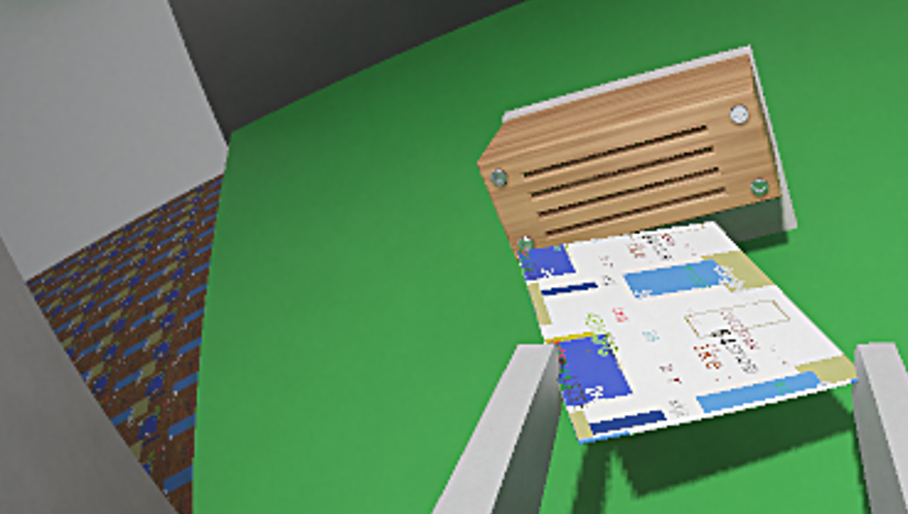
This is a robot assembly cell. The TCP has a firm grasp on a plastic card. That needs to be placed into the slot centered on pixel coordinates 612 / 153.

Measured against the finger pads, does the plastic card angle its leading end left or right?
Left

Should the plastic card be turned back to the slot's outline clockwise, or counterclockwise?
counterclockwise

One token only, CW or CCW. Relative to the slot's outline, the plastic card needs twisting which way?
CCW

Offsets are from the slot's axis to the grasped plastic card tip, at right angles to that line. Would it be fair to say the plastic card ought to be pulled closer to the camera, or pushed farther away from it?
pulled

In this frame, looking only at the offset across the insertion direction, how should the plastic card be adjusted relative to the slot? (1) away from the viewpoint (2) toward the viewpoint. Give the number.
2

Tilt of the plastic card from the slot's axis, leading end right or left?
Left

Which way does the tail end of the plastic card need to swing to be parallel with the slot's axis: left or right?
Left

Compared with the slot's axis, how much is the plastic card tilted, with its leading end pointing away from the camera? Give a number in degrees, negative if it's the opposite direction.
11

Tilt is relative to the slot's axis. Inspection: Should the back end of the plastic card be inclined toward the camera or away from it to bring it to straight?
The back end should be inclined 11° away from the camera.

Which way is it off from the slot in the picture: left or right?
Right

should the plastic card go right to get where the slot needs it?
no

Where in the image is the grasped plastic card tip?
(617, 237)

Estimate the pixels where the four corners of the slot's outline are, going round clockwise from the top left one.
(525, 174), (702, 127), (703, 132), (527, 179)

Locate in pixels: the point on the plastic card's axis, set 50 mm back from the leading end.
(670, 321)

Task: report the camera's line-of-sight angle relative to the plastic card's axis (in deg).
25°

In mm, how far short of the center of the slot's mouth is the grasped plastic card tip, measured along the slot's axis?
20 mm

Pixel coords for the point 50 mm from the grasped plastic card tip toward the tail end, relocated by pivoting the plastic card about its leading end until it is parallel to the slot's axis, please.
(593, 347)

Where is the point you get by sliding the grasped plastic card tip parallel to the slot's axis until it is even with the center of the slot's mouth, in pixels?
(624, 205)

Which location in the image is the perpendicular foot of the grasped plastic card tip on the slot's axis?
(603, 182)

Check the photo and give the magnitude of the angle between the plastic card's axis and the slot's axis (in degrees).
20°
